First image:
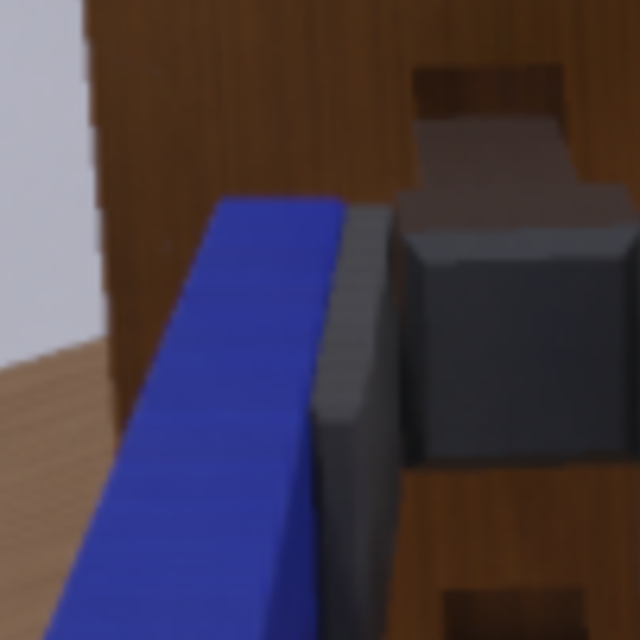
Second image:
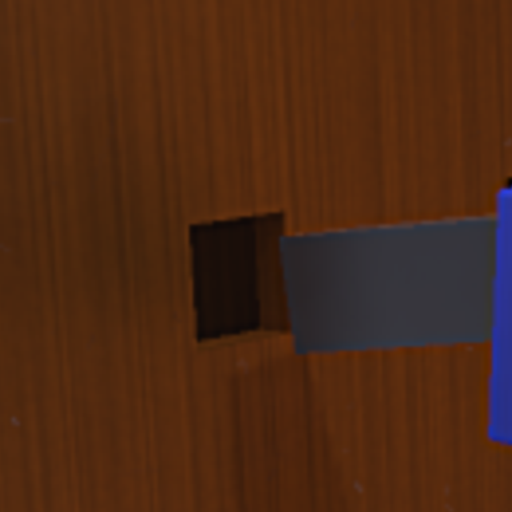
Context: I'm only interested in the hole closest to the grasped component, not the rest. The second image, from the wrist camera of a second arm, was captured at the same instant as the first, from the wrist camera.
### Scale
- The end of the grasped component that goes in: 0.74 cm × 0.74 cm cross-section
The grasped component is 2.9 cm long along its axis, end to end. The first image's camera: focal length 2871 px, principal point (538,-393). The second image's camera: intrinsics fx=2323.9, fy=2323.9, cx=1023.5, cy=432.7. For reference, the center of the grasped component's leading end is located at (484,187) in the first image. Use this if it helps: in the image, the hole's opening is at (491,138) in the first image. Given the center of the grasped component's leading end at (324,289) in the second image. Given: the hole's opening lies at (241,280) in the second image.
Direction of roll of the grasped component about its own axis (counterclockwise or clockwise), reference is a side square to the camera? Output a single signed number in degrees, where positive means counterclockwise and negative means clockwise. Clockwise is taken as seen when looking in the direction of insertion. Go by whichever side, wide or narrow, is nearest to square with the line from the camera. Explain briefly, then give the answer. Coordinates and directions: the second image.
Across its tip, its midline runs from (316,232) to (332,346)
Square to the camera, that would run from (318,232) to (330,347)
So it's rolled about 3° counterclockwise
Final answer: 3

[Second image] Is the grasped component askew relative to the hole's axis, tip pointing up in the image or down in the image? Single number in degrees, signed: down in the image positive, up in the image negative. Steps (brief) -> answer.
Tip at (324,289)
10 mm back along its center line: (453,279)
If it were straight, that would be at (444,304)
The difference has a component of 25.5 px up in the image
At about 15.9 px/mm, that's 25.5 / 15.9 = 1.6 mm
Its back end leans asin(1.6 / 10) = 9° that way, so its tip points down in the image
Final answer: 9

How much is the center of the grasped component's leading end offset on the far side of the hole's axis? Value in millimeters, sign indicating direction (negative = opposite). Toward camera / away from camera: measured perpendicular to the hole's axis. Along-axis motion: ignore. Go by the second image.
0.0

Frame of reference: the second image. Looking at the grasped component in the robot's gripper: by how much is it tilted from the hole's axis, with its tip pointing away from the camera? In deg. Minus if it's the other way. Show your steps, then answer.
If it were straight, the grasped component would be seen about 47° from end-on
It's seen about 52° from end-on
Its back end leans 52 - 47 = 5° away from the camera, so its tip points toward the camera
Final answer: -5
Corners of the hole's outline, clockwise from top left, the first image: (411,68), (563,63), (570,207), (419,211)
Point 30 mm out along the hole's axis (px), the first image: (457,383)
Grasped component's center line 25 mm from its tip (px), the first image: (518,326)
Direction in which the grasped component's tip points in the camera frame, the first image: [-0.08, -0.04, 1.00]
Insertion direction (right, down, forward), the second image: [-0.89, -0.12, 0.45]
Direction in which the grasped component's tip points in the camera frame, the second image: [-0.93, 0.04, 0.37]
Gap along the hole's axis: 7.2 mm
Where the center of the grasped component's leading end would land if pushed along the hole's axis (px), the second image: (241,280)
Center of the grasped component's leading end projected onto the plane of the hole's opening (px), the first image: (491,137)
